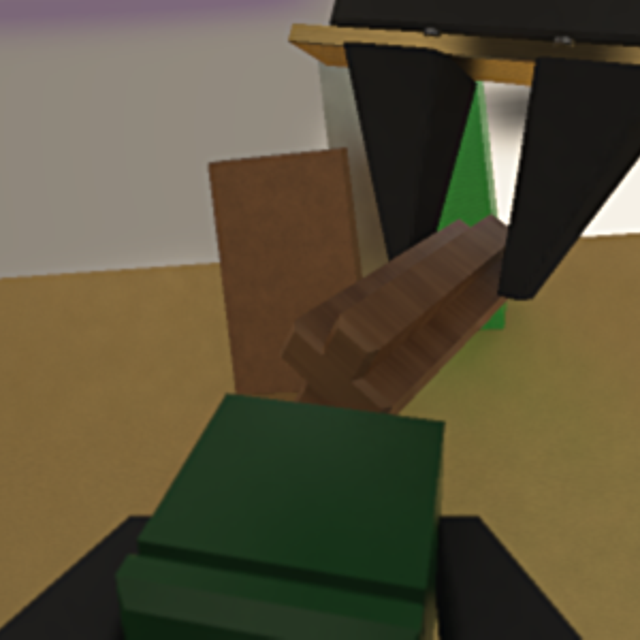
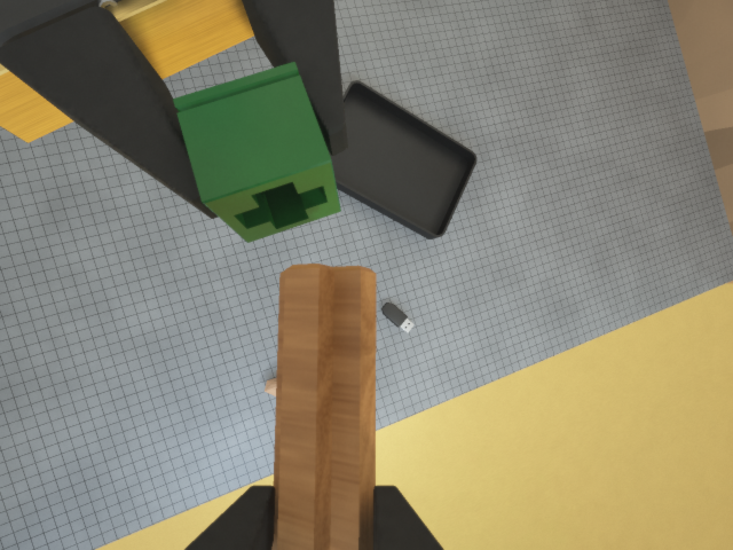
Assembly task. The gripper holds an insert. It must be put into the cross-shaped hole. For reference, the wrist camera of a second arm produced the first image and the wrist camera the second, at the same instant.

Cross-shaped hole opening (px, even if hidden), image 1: (334,495)
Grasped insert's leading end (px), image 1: (329,382)
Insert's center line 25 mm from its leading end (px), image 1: (398,326)
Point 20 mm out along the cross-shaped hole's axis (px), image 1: (362,402)
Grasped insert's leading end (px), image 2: (327,268)
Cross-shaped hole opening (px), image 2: (283,208)
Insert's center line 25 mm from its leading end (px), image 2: (326,371)
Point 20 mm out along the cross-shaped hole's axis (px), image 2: (306,277)
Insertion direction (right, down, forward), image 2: [-0.34, -0.92, 0.20]
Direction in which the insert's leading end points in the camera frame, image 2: [0.01, -1.00, 0.10]
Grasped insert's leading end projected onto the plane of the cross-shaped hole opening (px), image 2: (302,196)
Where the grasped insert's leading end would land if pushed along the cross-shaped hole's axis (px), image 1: (293,473)

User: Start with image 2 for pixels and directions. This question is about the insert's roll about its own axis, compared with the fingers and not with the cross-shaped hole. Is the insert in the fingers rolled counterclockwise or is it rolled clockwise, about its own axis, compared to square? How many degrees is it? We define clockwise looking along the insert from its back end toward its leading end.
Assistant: 25.0° counterclockwise

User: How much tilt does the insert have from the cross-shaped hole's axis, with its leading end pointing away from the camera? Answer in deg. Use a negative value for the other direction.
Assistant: -8.1

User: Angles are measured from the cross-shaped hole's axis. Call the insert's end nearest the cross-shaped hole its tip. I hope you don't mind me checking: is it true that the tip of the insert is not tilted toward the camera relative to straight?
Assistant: No

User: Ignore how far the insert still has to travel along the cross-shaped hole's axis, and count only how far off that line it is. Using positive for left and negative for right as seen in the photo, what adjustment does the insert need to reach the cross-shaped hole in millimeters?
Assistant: +5.8 mm

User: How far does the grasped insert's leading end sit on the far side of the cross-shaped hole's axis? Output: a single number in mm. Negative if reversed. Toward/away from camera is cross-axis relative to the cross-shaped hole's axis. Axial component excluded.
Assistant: -3.2

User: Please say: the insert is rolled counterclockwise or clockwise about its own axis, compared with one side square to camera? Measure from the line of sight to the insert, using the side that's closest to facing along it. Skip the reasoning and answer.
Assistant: Counterclockwise

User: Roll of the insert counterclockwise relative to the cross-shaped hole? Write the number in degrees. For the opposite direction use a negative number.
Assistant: +25.0

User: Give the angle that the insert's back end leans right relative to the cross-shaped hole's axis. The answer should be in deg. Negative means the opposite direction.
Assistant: -19.6

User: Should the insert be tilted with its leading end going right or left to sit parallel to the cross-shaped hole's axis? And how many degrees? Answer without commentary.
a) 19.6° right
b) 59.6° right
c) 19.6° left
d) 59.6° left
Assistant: c

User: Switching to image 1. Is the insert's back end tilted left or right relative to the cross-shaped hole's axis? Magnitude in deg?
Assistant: 21.1° right

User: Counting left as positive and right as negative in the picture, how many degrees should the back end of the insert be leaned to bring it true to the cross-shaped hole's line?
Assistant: 21.1°

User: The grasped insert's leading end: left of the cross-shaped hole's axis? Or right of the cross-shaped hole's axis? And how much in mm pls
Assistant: 6.5 mm left

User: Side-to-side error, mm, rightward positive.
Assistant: -6.5 mm
